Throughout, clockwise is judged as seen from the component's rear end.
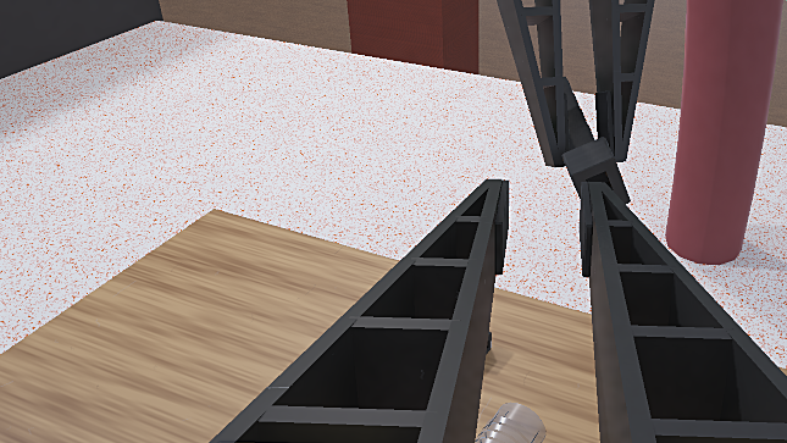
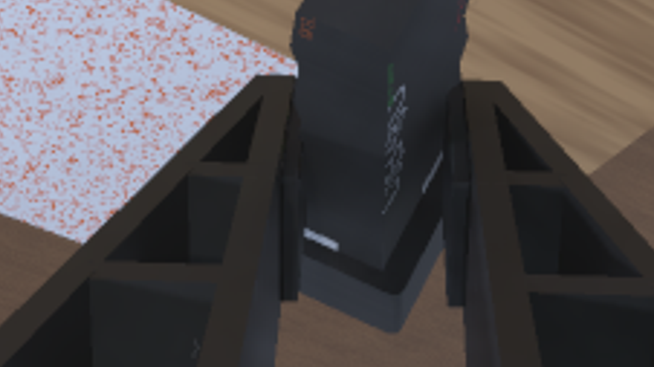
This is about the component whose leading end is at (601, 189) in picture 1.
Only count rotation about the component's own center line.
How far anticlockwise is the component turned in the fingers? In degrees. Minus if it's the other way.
-25

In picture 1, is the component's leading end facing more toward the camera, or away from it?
Toward
